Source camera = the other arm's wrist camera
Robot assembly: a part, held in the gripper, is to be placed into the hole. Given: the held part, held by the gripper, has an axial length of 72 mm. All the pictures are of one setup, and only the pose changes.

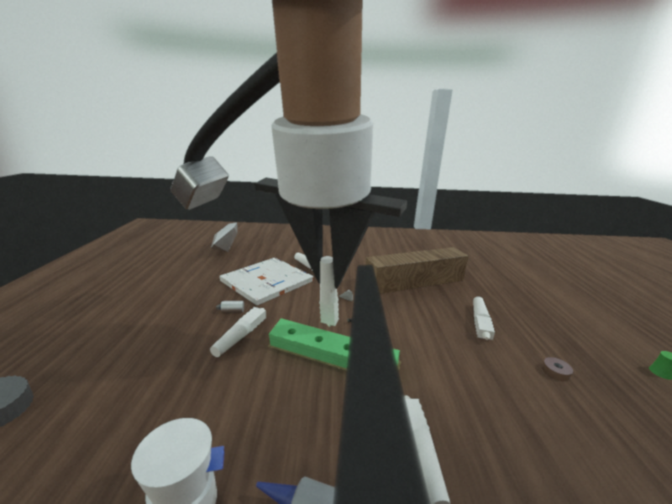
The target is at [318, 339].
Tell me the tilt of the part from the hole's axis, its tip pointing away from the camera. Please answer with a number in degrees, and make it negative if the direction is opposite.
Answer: 2
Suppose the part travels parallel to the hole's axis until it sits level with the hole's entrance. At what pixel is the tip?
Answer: [329, 326]
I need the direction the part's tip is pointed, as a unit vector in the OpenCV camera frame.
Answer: [0.02, 0.84, 0.53]

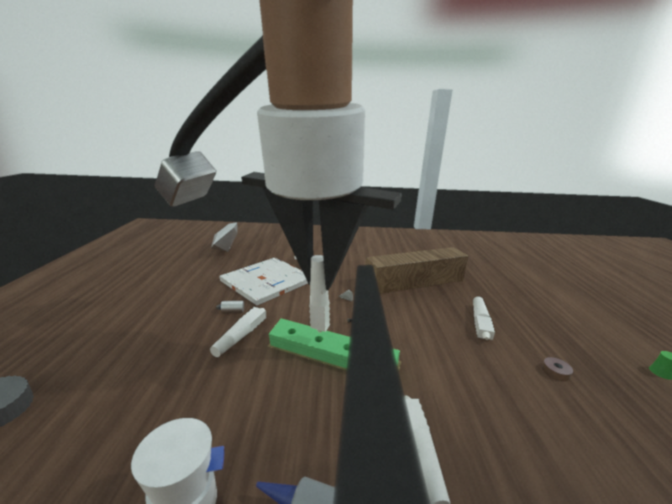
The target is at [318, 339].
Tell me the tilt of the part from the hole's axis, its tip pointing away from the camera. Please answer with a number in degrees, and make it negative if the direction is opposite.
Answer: -1
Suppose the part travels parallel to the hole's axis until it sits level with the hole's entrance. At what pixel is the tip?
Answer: [320, 339]
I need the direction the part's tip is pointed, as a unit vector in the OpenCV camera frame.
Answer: [0.00, 0.88, 0.48]

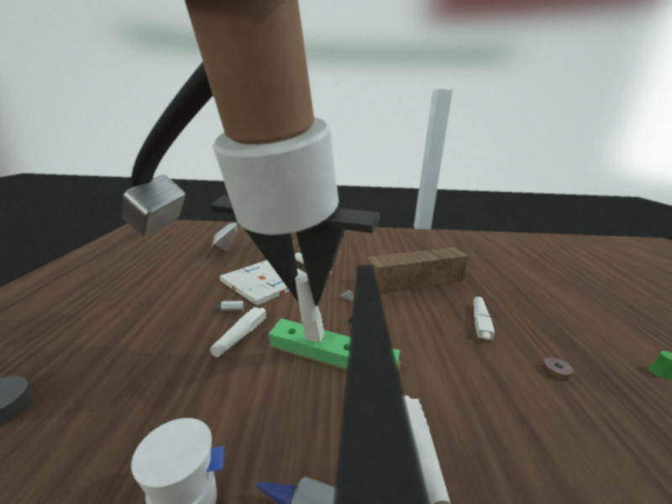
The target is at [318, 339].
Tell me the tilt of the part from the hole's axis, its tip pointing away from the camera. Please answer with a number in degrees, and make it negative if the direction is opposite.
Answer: 6
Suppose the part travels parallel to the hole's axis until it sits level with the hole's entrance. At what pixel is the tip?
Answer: [316, 341]
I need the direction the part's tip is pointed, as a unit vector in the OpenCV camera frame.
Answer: [0.10, 0.80, 0.60]

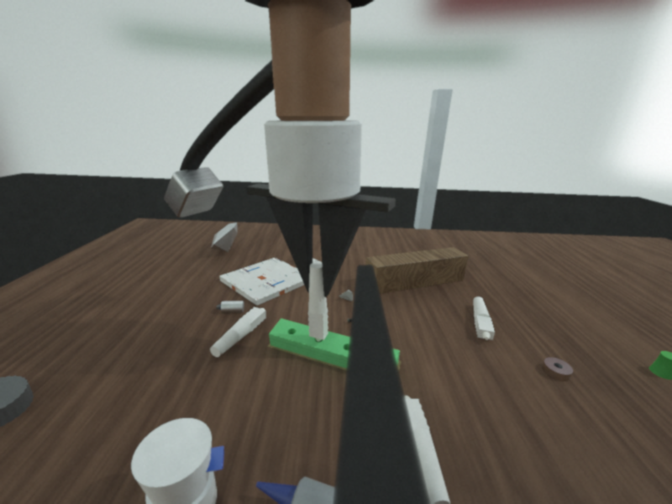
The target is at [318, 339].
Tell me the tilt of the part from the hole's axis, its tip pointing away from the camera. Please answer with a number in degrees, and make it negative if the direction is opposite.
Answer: -7
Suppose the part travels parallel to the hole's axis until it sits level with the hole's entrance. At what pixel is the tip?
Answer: [318, 340]
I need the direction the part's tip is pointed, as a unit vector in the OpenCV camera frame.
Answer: [0.00, 0.92, 0.40]

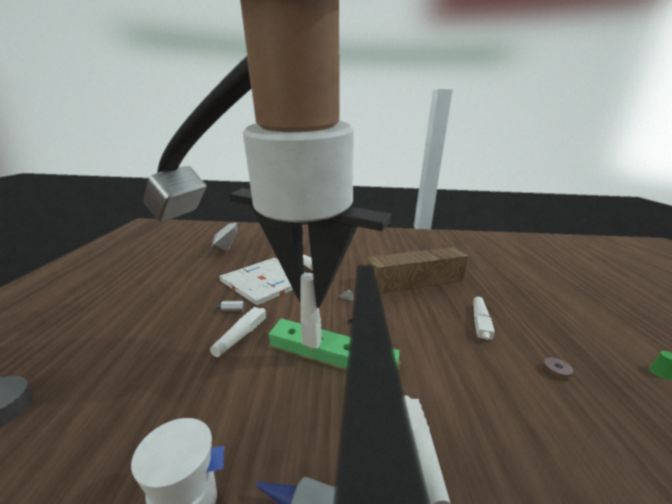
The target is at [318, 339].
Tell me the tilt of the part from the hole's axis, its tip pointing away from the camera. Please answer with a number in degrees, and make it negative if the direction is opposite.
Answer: 0
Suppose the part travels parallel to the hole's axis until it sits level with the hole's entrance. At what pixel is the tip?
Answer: [312, 347]
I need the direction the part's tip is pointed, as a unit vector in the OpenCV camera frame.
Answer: [0.01, 0.87, 0.49]

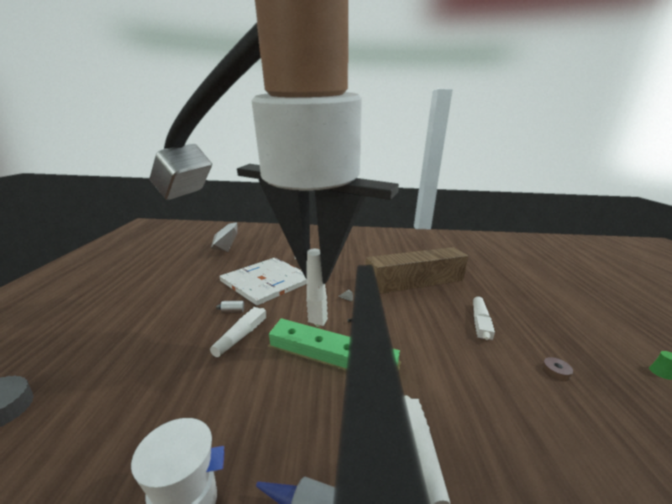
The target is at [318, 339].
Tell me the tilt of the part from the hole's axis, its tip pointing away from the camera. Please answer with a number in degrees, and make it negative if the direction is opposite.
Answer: 0
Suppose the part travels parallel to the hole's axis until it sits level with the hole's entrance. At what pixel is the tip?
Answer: [318, 339]
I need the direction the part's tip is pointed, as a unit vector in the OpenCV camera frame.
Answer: [0.01, 0.87, 0.50]

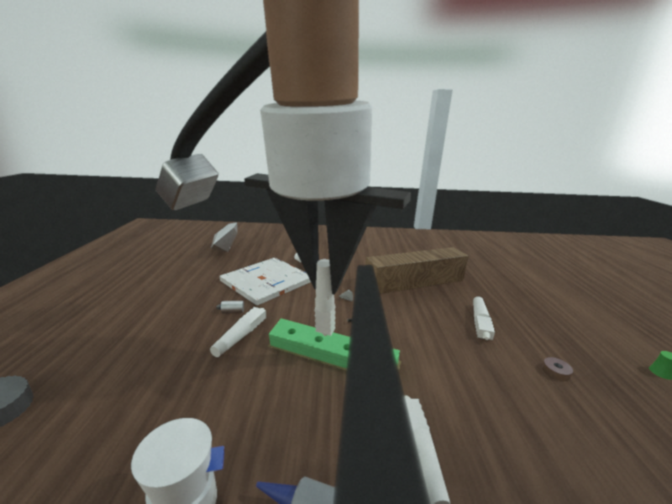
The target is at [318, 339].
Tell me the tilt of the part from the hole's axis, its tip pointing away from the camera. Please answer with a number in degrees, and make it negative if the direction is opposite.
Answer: 2
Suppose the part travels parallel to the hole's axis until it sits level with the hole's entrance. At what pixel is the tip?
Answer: [325, 344]
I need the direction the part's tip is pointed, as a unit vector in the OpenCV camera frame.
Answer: [-0.01, 0.85, 0.52]

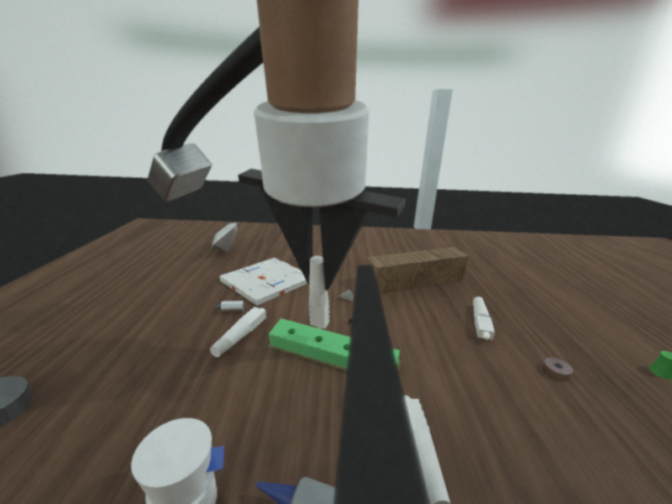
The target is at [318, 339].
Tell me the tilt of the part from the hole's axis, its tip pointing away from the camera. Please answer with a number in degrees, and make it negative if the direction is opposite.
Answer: 5
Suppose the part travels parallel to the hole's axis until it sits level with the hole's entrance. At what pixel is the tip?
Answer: [320, 337]
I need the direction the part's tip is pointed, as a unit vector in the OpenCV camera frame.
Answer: [0.00, 0.82, 0.57]
